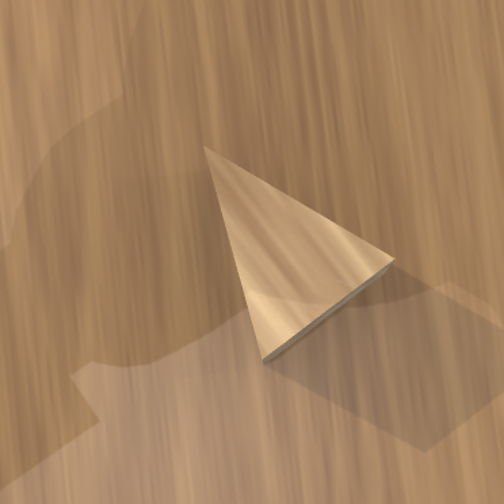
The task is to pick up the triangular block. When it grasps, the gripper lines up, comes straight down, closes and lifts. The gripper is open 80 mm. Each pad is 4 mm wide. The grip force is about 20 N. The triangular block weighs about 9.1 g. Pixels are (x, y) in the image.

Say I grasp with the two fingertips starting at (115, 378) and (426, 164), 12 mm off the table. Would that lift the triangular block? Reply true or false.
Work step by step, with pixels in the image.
Way in: clear.
The fingers overlap it by 9 mm from their tips.
Width at the pads: 23 mm
Once gripped, the pads press on it about 20° from head-on.
Weight: about 9.1 g
Center of mass: (286, 261), 0 mm horizontally from the middle of where it's gripped
The pads can hold that.
Answer: true
